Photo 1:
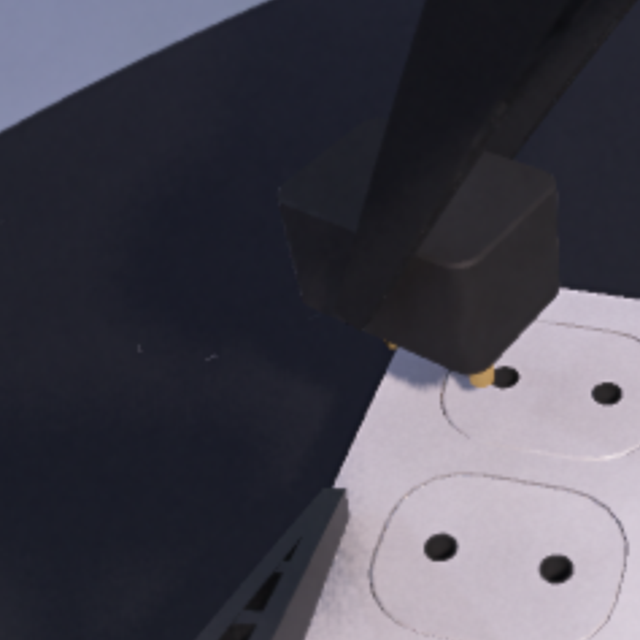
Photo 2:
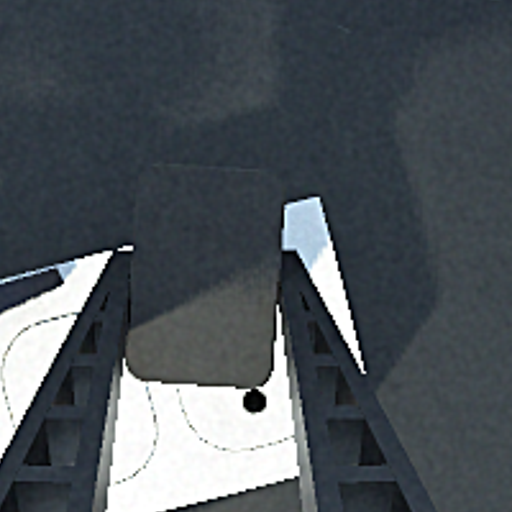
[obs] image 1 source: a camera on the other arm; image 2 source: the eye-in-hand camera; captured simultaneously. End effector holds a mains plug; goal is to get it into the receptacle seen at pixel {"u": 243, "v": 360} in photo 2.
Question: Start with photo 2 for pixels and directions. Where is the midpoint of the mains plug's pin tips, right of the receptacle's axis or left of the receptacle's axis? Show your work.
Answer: Tip at [204, 276], receptacle at [243, 360]
Gap along the axis ≈ 5.6 mm
Pushed straight in, it lands at [204, 277]
Its miss has a component of 39.0 px left
Scale that way ≈ 4.51 px/mm
Offset = 39.0 / 4.51 = 8.6 mm
So: left
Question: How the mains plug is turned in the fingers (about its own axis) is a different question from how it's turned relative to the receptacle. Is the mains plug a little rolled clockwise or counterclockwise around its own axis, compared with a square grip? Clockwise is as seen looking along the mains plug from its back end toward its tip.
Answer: clockwise
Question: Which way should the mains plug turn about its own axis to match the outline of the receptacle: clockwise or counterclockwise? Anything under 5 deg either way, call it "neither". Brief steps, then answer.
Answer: Across its tip, its midline runs from [195, 276] to [214, 277]
Matched to the receptacle, that would run from [195, 279] to [214, 274]
So it's rolled about 19° clockwise
So: counterclockwise
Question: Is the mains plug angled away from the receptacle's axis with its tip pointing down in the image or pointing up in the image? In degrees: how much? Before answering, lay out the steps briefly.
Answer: Tip at [204, 276]
30 mm back along its center line: [205, 276]
If it were straight, that would be at [205, 276]
The difference has a component of 0.0 px down in the image
At about 5.45 px/mm, that's 0.0 / 5.45 = 0.0 mm
Its back end leans asin(0.0 / 30) = 0° that way
So: 0 deg
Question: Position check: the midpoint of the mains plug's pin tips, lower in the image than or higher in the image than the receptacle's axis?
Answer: higher
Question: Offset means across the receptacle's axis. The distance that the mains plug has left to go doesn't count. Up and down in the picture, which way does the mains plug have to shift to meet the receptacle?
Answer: Down
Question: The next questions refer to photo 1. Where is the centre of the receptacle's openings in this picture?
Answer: [555, 385]
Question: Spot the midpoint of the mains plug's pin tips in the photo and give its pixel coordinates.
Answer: [438, 360]
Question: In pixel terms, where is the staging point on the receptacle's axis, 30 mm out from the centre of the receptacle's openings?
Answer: [550, 255]
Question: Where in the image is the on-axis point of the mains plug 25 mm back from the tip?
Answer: [422, 251]
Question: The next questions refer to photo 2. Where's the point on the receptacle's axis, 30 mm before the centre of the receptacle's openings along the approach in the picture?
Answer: [250, 374]
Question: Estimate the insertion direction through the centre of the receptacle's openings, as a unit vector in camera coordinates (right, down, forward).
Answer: [0.00, 0.03, 1.00]
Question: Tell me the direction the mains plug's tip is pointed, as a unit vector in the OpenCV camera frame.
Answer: [0.00, 0.03, 1.00]
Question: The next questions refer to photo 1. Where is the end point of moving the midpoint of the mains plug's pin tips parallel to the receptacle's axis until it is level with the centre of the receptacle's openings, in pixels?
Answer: [441, 382]
